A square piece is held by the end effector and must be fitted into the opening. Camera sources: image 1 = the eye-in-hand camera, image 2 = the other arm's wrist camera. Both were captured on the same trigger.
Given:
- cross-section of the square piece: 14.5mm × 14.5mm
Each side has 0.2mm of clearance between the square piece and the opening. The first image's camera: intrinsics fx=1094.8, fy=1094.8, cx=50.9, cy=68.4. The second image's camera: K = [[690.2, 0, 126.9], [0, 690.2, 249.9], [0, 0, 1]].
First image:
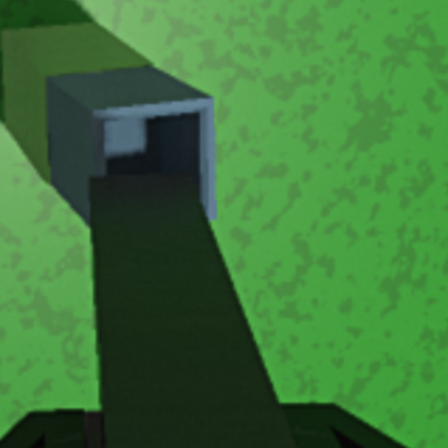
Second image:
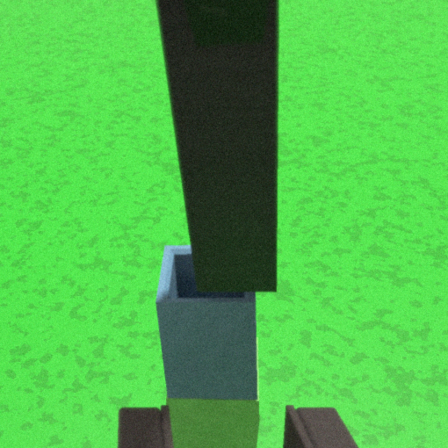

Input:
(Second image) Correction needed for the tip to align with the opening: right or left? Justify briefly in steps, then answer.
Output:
Tip at x=237, y=261, opening at x=207, y=271
Gap along the axis ≈ 6.0 mm
Pushed straight in, it lands at x=238, y=285
Its miss has a component of 29.9 px right
Scale that way ≈ 5.09 px/mm
Offset = 29.9 / 5.09 = 5.9 mm
So: left
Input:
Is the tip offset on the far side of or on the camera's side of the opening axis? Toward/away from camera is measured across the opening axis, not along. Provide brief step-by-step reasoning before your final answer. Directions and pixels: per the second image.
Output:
The second image: tip at x=237, y=261, opening at x=207, y=271
The first image: tip at x=140, y=222, opening at x=155, y=166
Let g be the gap along the axis, d the offset away from the second image's camera, and s the offset to the right in the second image
s ≈ 5.9 mm
In the second image it looks 1.7 mm out along the axis: 0.8 g + 0.6 d - 0.02 s = 1.7
In the first image it looks 7.7 mm across the axis (down is positive): -0.71 d + 0.7 s = 7.7
Solving: g = 6.0 mm, d = -5.0 mm
So: camera's side
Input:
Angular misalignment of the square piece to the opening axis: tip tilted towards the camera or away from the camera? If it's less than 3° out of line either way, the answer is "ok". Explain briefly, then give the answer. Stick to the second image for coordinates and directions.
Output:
If it were straight, the square piece would be seen about 54° from end-on
It's seen about 38° from end-on
Its tail end leans 54 - 38 = 16° towards the camera, so its tip points away from the camera
So: away
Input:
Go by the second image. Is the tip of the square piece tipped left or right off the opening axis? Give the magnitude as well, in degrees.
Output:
1° right
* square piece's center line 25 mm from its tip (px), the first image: x=154, y=290
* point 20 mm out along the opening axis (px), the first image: x=207, y=206
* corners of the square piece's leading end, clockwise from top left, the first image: x=88, y=175, x=190, y=172, x=191, y=269, x=91, y=272
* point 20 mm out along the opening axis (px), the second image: x=201, y=186
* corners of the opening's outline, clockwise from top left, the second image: x=173, y=251, x=244, y=249, x=244, y=295, x=167, y=295
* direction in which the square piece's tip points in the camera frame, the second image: [0.16, 0.63, 0.76]
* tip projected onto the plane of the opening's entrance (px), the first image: x=127, y=210
